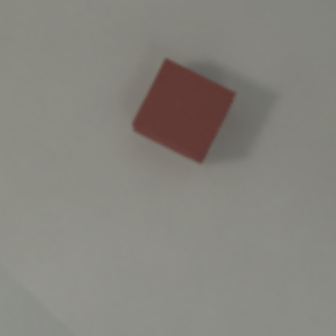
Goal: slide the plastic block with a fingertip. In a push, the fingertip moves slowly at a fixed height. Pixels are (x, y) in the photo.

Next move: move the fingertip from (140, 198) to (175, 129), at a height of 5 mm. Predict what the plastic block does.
It slides along with almost no turn.
